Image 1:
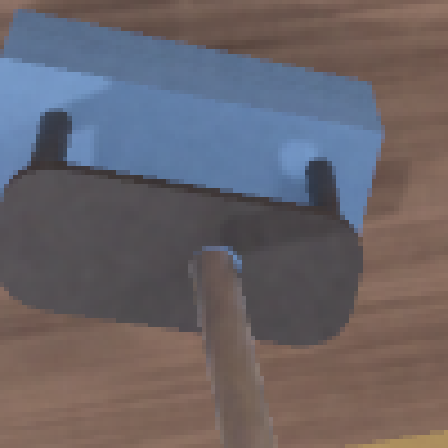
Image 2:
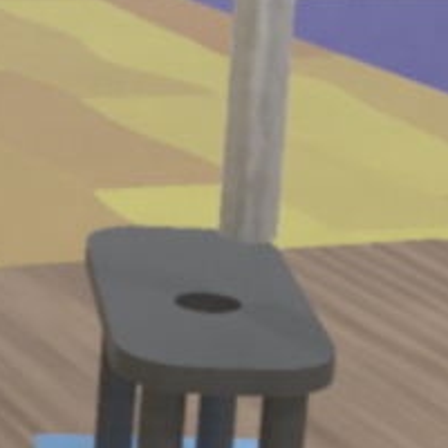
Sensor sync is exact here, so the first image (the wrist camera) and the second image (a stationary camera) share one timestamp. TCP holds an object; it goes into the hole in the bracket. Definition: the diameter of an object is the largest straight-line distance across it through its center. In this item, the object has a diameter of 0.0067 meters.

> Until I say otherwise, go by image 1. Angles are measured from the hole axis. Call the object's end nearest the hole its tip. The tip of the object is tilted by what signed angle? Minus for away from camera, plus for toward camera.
+3°
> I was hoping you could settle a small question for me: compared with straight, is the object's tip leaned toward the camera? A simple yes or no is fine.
Yes
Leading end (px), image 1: (213, 267)
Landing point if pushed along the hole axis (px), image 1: (213, 243)
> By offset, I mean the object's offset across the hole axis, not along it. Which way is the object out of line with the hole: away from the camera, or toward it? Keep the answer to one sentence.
It is out of line toward the camera.
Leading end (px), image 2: (247, 232)
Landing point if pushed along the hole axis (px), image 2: (242, 300)
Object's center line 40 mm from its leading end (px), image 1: (244, 423)
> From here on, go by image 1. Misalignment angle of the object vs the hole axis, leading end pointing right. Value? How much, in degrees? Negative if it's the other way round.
-5
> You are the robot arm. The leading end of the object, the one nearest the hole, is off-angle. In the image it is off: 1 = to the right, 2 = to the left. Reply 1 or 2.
2
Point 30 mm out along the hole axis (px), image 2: (228, 42)
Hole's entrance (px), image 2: (207, 302)
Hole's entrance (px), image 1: (216, 268)
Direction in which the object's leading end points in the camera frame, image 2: [-0.06, 0.95, 0.30]
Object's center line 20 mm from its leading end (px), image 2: (260, 64)
